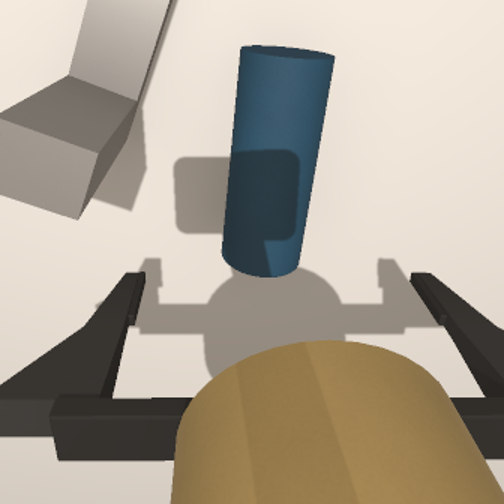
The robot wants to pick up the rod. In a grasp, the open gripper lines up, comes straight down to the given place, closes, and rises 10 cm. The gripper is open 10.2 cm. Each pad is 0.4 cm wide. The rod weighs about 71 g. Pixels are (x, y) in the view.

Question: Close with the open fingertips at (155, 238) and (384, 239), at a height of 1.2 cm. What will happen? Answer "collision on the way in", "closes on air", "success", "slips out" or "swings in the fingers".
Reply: success
